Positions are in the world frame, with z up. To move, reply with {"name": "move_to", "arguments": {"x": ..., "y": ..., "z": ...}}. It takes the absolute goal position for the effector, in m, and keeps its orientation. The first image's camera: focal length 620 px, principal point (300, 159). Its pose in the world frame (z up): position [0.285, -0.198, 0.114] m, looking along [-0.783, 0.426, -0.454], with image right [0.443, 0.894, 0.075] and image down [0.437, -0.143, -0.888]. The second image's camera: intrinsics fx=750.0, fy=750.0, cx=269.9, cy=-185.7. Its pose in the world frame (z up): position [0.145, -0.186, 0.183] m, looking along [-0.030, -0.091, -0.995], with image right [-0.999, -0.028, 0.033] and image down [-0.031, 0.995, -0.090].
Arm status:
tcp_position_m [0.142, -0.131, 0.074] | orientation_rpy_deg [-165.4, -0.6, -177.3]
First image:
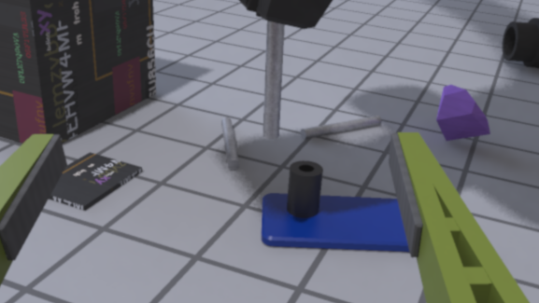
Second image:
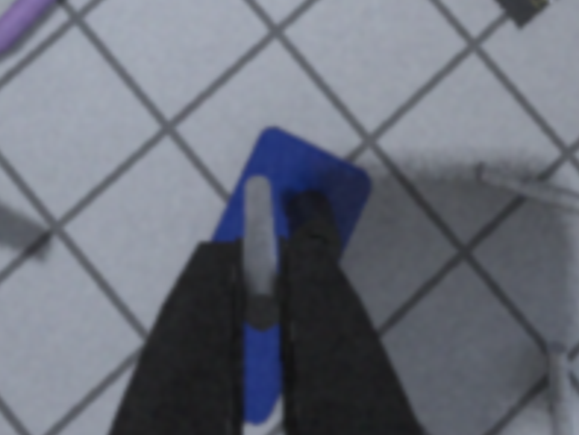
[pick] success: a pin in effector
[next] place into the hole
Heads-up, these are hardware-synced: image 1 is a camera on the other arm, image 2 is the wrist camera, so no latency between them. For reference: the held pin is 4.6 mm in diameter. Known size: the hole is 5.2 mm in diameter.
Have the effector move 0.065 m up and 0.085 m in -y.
{"name": "move_to", "arguments": {"x": 0.142, "y": -0.216, "z": 0.139}}
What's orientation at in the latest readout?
[-165.4, -0.6, -177.3]
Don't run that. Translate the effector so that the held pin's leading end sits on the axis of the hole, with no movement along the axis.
{"name": "move_to", "arguments": {"x": 0.129, "y": -0.111, "z": 0.074}}
